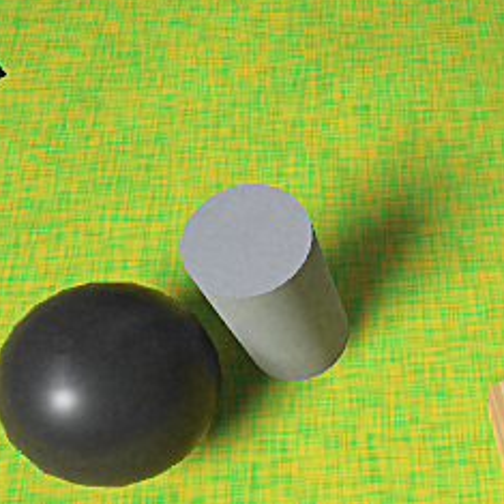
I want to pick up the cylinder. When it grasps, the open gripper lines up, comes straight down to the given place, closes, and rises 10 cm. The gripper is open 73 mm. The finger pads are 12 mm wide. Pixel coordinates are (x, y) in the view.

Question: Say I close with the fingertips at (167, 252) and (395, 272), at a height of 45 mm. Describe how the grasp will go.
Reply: It's held firmly, and lifts cleanly.
